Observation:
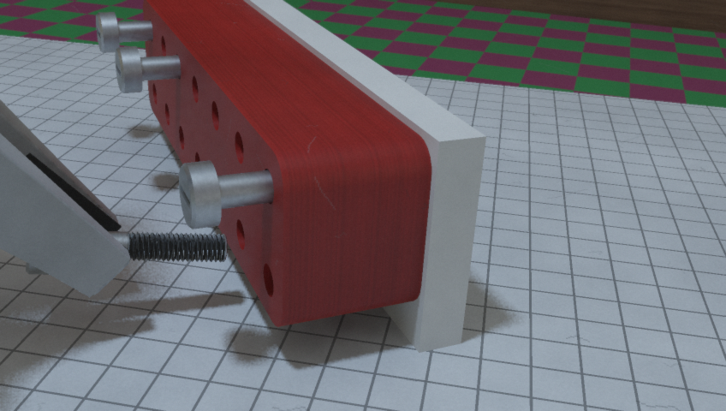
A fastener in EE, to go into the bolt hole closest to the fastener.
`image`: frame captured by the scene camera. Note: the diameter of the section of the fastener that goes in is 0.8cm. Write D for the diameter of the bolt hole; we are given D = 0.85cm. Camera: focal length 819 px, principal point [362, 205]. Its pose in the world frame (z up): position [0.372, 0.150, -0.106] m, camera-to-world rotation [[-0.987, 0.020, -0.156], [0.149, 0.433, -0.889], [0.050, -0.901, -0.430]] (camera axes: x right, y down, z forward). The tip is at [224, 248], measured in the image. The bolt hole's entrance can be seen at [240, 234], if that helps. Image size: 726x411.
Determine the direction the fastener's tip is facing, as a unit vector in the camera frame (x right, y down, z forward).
[0.93, 0.04, 0.37]
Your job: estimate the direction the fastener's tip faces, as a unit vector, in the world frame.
[-0.97, -0.17, -0.15]
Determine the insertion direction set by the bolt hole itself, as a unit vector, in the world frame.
[-0.97, -0.25, 0.00]
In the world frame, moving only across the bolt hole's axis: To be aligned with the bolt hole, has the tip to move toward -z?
no
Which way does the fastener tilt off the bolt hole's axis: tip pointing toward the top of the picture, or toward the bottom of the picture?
down
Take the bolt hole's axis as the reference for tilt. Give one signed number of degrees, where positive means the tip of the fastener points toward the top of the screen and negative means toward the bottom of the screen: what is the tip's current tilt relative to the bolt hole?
-9
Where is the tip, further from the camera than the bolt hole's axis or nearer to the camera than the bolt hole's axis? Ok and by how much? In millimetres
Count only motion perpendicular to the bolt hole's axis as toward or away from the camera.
further, 1.9 mm
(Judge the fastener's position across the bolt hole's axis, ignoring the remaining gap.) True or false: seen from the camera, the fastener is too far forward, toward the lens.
False
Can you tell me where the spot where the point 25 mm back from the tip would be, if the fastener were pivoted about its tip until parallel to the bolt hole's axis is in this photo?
[131, 261]
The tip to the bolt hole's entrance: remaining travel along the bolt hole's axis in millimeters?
4.6 mm
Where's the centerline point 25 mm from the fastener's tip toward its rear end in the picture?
[130, 246]
